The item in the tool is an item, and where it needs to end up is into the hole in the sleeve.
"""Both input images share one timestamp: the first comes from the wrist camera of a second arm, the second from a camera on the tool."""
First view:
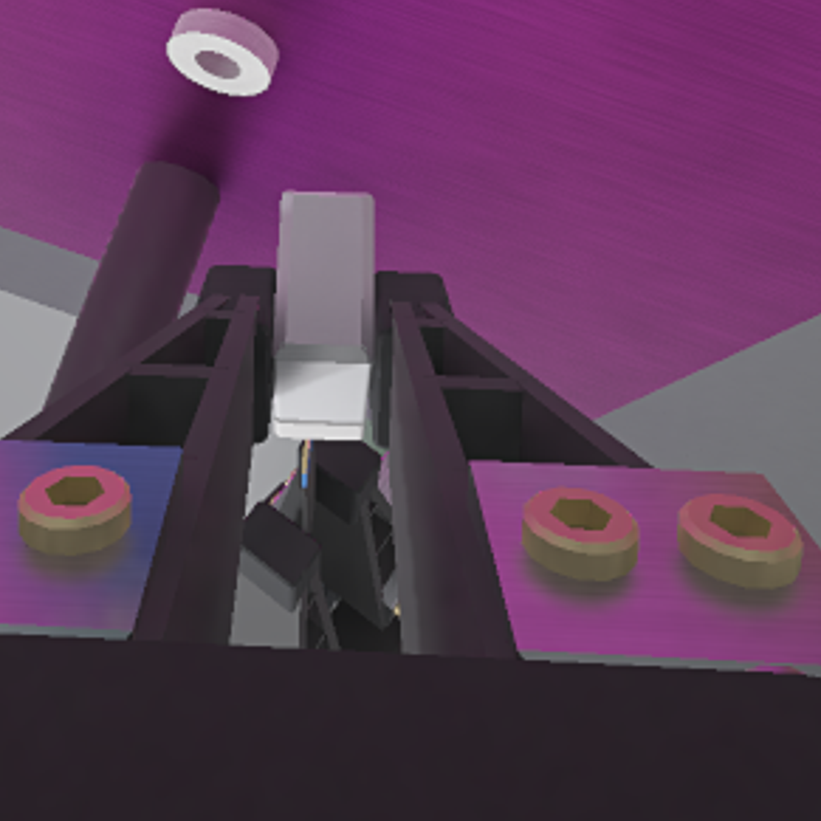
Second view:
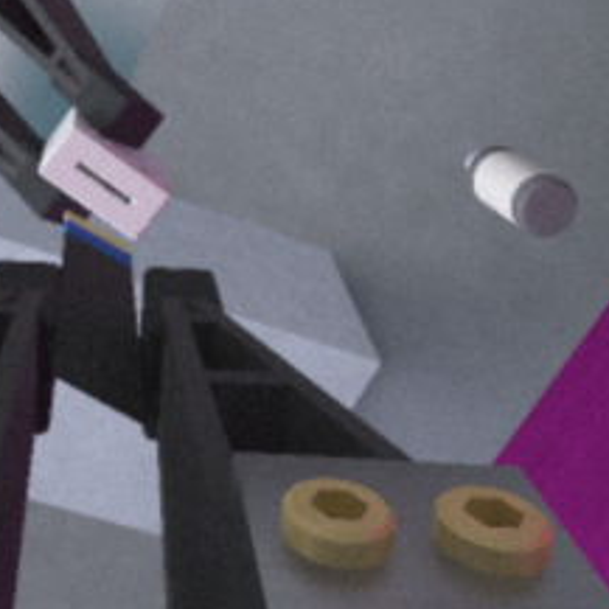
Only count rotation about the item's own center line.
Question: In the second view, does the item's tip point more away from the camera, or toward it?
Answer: away

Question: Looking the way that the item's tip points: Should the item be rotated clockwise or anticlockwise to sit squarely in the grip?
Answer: anticlockwise
